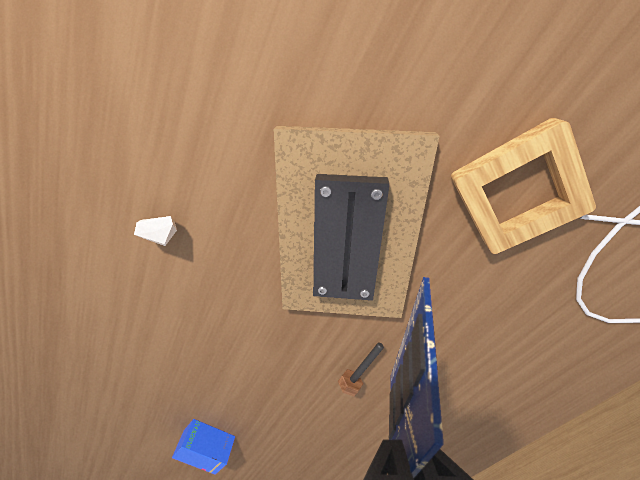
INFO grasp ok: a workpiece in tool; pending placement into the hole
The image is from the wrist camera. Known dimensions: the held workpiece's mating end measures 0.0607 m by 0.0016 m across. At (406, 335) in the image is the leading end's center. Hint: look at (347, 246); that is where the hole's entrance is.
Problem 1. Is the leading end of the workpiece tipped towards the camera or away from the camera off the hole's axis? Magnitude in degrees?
11° towards

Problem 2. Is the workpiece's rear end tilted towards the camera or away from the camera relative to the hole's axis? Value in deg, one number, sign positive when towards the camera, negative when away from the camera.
-11

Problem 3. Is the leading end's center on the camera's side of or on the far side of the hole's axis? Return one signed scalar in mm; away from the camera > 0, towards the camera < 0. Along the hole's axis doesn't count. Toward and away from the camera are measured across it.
-4

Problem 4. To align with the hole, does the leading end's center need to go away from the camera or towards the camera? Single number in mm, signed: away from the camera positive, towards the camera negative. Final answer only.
4

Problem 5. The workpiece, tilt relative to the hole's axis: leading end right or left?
right

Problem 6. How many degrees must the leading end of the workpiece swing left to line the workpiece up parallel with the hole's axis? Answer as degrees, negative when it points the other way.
8

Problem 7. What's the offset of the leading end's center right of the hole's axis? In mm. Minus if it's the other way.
21

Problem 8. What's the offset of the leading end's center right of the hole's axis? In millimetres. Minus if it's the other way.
21
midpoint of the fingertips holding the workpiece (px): (405, 451)
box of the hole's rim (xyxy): [341, 191, 355, 291]
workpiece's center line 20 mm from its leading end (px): (407, 396)
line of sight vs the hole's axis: 32°
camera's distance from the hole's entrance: 17.1 cm
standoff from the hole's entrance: 68 mm
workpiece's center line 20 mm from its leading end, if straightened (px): (416, 389)
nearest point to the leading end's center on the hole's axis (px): (346, 346)
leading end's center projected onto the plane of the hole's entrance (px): (386, 236)
